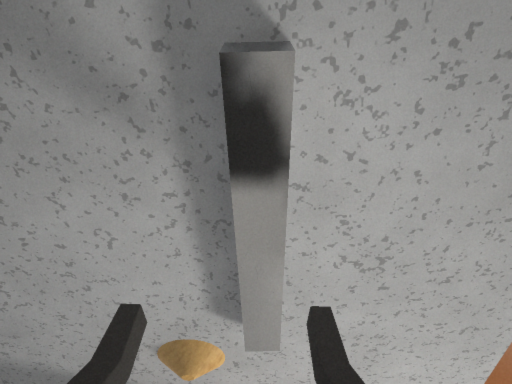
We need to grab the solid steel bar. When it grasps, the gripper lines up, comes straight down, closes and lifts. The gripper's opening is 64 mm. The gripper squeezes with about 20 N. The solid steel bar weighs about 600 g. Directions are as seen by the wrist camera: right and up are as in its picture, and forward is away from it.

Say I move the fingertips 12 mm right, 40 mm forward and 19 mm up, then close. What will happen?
It's held firmly, and lifts cleanly.

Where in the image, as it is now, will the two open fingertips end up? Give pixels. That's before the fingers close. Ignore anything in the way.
(196, 245) and (317, 247)

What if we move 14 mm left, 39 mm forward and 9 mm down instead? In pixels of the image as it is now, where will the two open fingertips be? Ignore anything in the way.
(145, 301) and (267, 302)

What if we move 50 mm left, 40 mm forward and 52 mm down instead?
(78, 380) and (199, 381)

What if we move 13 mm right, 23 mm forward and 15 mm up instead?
(190, 262) and (326, 264)
